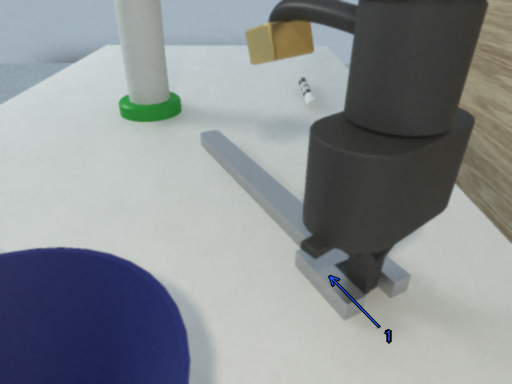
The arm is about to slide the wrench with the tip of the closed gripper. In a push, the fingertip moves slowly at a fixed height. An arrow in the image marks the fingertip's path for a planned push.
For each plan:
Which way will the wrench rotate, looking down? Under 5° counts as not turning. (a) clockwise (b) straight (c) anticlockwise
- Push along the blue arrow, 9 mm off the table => b
